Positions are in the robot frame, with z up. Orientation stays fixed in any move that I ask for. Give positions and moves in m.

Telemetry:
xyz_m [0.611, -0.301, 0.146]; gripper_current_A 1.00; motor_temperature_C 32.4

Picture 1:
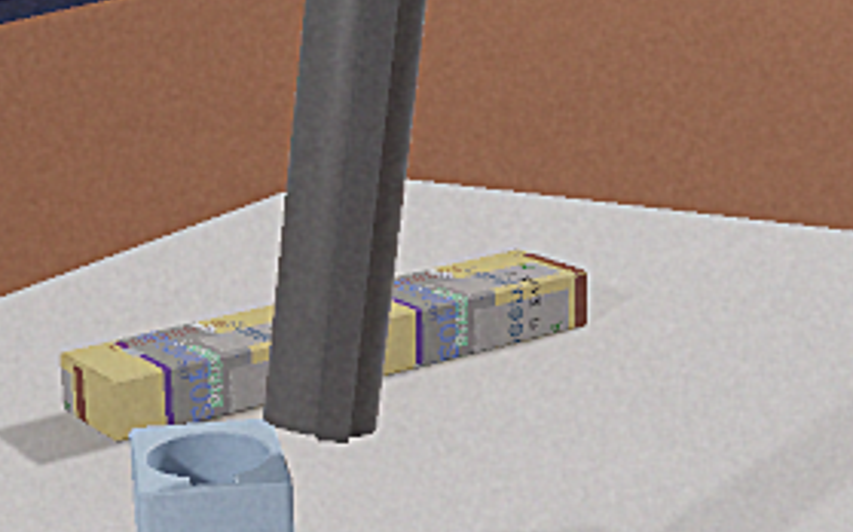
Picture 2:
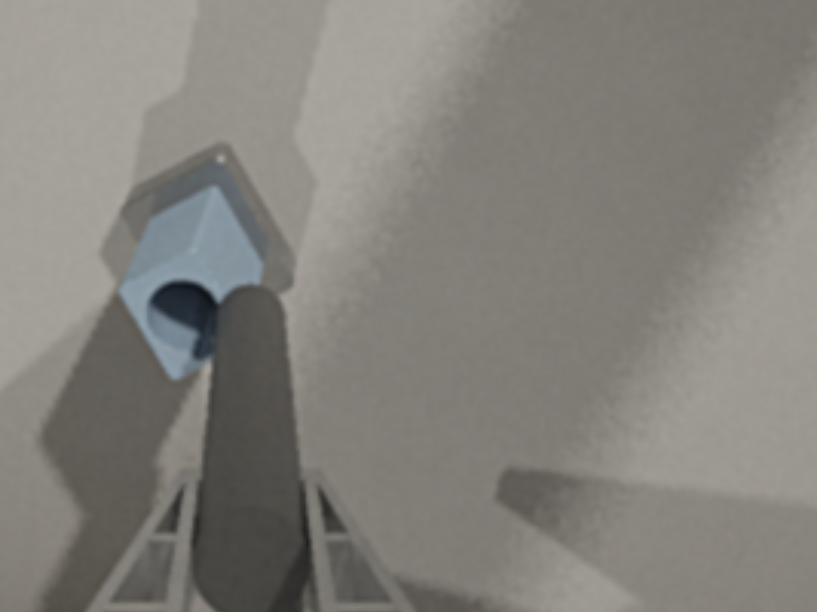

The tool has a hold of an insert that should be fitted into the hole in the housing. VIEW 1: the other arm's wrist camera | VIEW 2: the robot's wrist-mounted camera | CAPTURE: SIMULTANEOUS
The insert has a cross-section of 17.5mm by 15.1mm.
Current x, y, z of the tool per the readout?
[0.611, -0.301, 0.146]
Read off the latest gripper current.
1.00 A
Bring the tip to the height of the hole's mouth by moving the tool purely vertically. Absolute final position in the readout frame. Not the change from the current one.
[0.611, -0.301, 0.141]
